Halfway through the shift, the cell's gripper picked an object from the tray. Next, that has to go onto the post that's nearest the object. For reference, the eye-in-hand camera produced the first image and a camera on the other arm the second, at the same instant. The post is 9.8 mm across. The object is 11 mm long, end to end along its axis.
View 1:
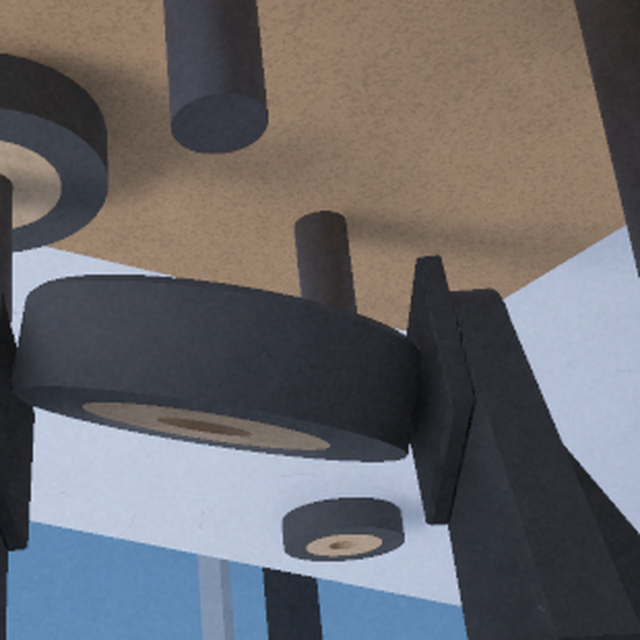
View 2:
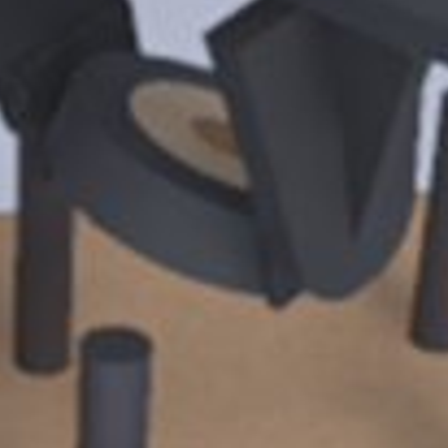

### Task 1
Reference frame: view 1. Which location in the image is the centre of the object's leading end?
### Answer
(221, 326)
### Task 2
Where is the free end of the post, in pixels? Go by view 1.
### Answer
(219, 124)
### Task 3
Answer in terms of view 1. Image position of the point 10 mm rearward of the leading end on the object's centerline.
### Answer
(205, 420)
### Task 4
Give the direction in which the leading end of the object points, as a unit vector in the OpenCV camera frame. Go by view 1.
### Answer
[0.17, -0.98, 0.09]
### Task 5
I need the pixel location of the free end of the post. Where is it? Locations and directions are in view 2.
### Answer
(116, 344)
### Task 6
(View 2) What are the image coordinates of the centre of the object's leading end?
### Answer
(190, 207)
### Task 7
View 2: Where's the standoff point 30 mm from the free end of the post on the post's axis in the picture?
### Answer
(125, 136)
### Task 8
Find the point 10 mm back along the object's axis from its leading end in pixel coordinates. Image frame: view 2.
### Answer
(222, 141)
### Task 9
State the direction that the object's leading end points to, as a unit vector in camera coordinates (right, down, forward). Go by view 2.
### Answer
[-0.35, 0.77, 0.54]
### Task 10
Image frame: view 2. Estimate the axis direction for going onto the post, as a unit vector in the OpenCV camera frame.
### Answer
[0.00, 0.82, 0.57]
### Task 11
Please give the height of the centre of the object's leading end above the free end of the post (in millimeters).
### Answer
17
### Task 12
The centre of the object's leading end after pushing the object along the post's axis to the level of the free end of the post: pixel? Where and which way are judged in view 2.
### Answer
(183, 320)
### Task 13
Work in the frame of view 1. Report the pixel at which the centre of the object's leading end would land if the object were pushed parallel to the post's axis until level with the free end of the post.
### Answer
(211, 187)
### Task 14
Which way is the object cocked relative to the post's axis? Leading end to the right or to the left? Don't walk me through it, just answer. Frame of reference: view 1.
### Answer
right
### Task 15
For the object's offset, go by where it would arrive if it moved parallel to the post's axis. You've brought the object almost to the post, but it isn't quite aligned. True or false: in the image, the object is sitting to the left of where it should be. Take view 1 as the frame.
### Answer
True
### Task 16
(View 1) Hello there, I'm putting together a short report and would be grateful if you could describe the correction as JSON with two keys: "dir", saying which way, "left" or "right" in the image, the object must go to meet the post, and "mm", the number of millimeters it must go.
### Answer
{"dir": "right", "mm": 1}
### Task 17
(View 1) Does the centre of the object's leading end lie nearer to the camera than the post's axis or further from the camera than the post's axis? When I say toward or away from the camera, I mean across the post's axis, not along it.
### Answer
further
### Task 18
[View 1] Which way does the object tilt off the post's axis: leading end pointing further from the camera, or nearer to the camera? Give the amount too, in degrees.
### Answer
15.8° nearer
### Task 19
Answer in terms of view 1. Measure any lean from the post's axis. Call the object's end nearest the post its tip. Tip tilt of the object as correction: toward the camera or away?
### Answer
As correction, the tip should be tilted 15.8° away from the camera.
